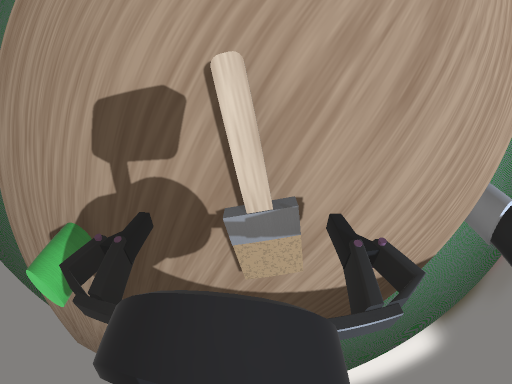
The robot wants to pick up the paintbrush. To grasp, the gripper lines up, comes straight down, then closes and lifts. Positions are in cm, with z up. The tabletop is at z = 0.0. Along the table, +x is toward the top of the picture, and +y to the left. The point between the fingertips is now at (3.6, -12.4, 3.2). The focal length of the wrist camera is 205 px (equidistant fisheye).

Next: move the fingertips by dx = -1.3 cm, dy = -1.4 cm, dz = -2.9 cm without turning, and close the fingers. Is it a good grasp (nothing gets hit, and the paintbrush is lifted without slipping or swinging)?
Yes

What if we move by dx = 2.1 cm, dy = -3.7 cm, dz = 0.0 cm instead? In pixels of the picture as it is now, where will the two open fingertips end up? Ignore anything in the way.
(201, 190) and (386, 191)

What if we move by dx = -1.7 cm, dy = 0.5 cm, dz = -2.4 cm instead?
(163, 220) and (307, 221)

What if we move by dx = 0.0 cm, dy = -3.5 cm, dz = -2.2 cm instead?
(210, 202) and (362, 201)

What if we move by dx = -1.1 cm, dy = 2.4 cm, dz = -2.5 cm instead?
(141, 211) and (282, 213)
